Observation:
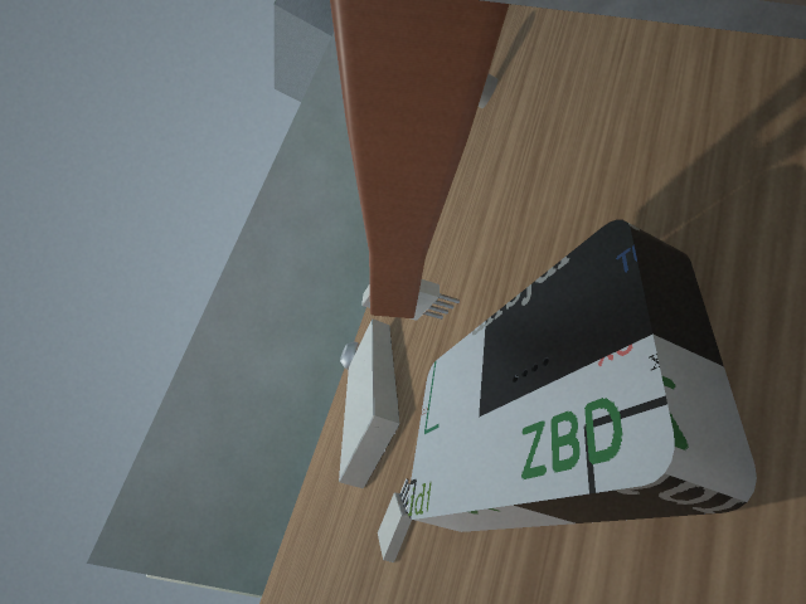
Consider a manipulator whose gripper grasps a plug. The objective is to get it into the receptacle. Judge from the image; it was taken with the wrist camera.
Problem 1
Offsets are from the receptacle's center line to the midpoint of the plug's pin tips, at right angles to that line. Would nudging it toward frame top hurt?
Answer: Yes

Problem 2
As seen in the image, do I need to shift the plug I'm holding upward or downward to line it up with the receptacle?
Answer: downward

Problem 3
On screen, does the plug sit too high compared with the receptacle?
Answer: Yes

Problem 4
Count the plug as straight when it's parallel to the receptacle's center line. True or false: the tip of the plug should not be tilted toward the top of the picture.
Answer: True

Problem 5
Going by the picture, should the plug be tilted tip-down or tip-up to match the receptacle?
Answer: tip-down

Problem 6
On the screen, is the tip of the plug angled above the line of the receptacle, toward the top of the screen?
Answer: Yes

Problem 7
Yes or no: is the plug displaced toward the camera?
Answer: No

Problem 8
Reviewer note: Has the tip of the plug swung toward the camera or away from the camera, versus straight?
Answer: The tip has swung 4° away from the camera.
